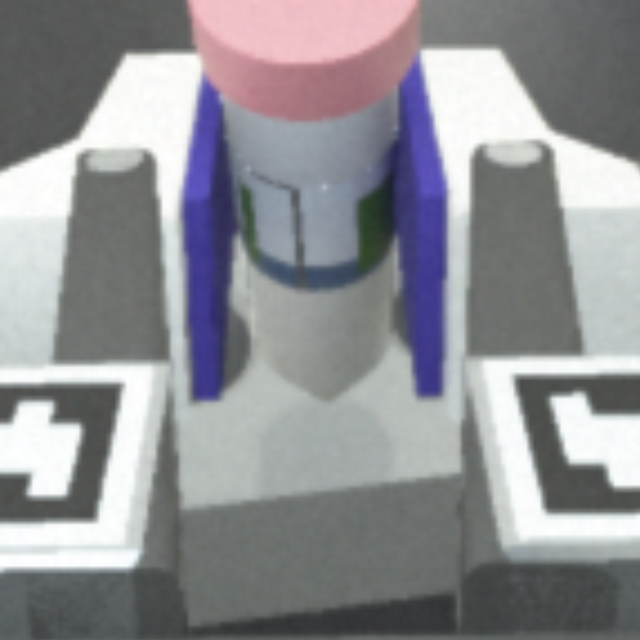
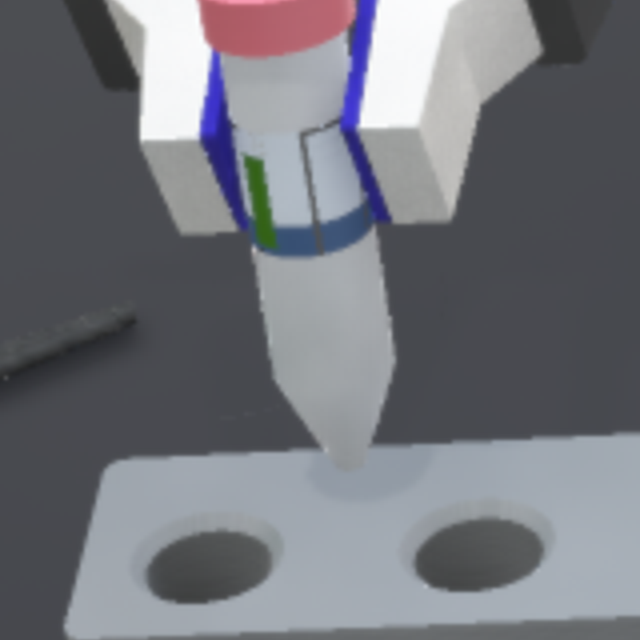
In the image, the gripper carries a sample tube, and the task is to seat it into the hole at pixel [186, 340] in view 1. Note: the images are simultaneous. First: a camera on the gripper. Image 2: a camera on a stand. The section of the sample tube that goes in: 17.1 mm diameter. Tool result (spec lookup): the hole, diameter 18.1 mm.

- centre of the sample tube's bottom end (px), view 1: (326, 386)
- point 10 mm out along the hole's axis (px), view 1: (176, 297)
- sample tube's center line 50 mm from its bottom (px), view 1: (313, 150)
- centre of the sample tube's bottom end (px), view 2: (350, 463)
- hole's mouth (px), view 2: (477, 544)
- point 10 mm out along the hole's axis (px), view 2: (468, 485)
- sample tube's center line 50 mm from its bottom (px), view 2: (298, 142)
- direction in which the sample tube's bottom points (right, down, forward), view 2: [0.15, 0.81, 0.57]
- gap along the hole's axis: 5.4 mm
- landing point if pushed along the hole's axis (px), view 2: (355, 494)
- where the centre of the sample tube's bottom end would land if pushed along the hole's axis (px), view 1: (328, 408)
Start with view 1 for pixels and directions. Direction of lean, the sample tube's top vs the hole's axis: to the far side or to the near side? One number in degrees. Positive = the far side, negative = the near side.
-5
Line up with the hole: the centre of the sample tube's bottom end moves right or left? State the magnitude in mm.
left, 17.7 mm
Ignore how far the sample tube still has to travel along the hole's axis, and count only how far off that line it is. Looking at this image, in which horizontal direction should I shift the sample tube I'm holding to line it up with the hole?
To the left.
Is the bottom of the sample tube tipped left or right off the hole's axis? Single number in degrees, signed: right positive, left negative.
-1
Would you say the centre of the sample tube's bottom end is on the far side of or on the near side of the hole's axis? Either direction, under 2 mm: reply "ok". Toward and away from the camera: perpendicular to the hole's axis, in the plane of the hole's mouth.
near side
